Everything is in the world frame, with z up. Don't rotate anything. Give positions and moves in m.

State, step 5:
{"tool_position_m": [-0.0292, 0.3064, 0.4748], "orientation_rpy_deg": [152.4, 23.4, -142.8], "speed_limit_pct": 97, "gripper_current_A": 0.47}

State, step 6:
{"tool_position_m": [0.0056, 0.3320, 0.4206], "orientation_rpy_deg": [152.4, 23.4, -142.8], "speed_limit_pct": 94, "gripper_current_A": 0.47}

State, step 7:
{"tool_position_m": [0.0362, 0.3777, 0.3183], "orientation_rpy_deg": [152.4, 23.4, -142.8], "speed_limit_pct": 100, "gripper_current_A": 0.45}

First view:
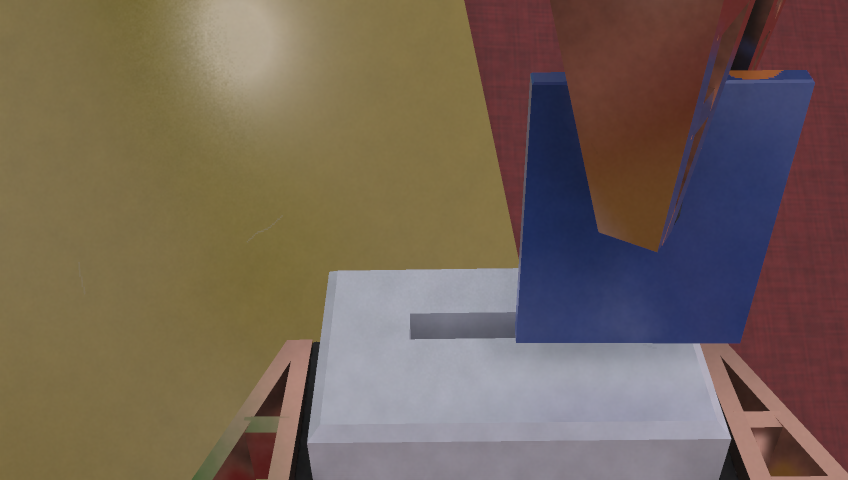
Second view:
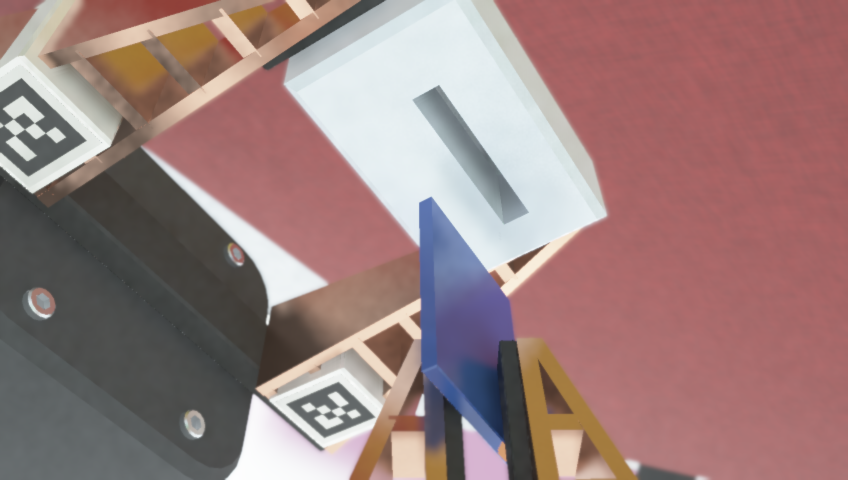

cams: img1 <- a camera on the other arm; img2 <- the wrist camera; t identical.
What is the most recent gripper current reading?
0.45 A
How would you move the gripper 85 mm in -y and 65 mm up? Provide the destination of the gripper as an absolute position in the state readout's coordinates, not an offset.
[0.0362, 0.2927, 0.3833]
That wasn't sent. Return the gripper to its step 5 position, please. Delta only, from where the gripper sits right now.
[-0.0654, -0.0713, 0.1565]
